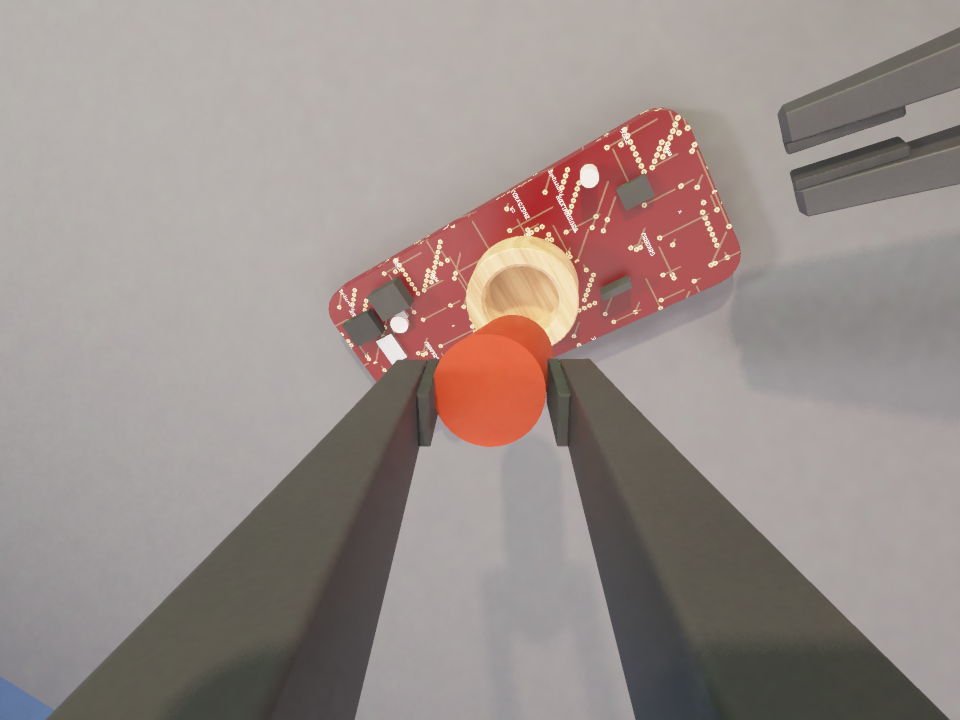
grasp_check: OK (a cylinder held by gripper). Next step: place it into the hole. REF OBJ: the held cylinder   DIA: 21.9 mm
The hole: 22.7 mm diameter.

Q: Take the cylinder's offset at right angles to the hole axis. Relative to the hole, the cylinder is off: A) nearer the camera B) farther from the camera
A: B
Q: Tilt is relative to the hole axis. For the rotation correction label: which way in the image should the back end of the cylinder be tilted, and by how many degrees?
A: Right, 4°
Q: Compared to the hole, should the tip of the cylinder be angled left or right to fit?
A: Left.
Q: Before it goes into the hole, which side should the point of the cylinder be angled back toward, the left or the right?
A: It should be angled back toward the left.
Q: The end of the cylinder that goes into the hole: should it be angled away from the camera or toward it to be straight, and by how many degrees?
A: Toward the camera, 19°
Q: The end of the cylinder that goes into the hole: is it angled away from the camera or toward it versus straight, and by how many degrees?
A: Away from the camera, 19°
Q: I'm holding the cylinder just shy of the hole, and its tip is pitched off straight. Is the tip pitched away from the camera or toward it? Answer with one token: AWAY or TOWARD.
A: AWAY
